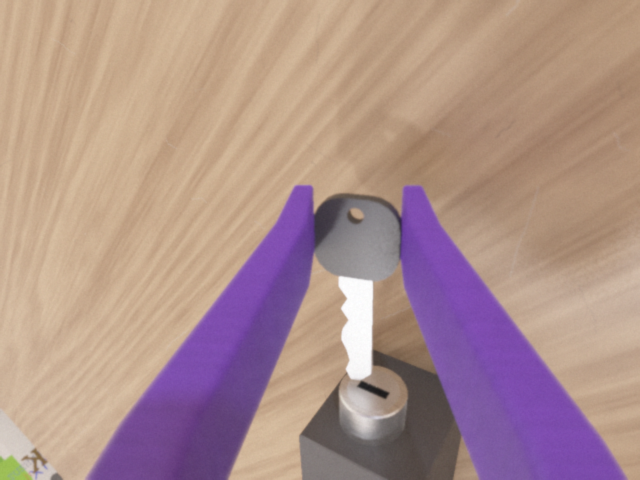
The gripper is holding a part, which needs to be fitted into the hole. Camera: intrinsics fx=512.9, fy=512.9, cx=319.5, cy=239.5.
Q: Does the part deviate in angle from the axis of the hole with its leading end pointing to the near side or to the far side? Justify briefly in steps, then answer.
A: Leading end at (356, 376)
50 mm back along its center line: (357, 208)
If it were straight, that would be at (358, 218)
The difference has a component of 10.4 px to the far side
At about 2.16 px/mm, that's 10.4 / 2.16 = 4.8 mm
Its tail end leans asin(4.8 / 50) = 6° that way, so its leading end points to the near side
Answer: Near side

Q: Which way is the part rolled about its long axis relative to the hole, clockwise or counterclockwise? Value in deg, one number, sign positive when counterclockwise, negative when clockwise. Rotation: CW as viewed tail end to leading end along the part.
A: +13

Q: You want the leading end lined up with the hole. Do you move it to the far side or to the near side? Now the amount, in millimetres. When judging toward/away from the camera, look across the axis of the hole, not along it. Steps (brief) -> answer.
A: Leading end at (356, 376), hole at (373, 389)
Gap along the axis ≈ 2.2 mm
Pushed straight in, it lands at (356, 382)
Its miss has a component of 6.4 px to the far side
Scale that way ≈ 2.82 px/mm
Offset = 6.4 / 2.82 = 2.3 mm
Answer: 2.3 mm to the near side

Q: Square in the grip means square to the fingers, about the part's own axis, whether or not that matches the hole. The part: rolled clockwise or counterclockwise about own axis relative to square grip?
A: Clockwise

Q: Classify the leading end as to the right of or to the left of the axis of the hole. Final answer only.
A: Left

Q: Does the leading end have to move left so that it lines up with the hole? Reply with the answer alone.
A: No

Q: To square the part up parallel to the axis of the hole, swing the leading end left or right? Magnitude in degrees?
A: 1° left
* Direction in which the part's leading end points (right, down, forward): [0.03, 0.89, 0.45]
